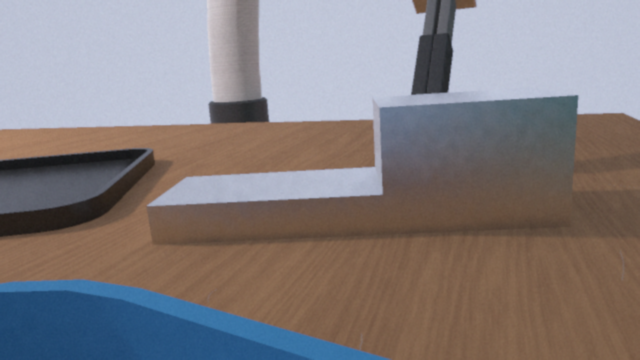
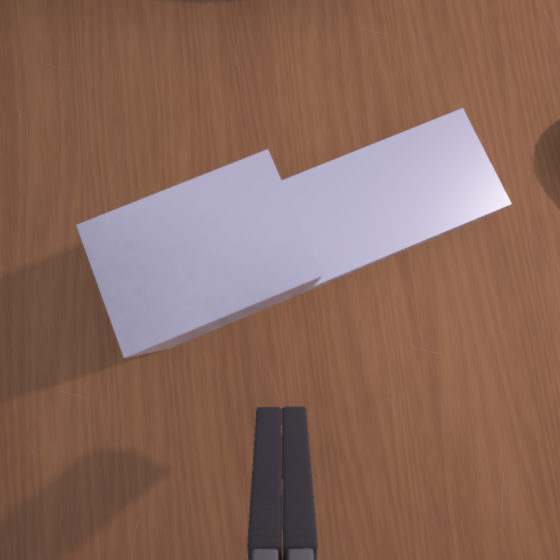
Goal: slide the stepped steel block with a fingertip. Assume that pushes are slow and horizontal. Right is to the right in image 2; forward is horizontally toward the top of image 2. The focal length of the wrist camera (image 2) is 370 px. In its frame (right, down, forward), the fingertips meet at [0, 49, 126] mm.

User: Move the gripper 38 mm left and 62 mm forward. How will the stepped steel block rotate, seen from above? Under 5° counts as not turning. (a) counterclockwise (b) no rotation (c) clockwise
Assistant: c

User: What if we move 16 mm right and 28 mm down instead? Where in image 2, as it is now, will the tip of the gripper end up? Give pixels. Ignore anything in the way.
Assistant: [318, 406]

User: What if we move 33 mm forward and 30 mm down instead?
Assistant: [281, 327]

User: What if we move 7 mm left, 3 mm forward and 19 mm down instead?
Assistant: [263, 402]
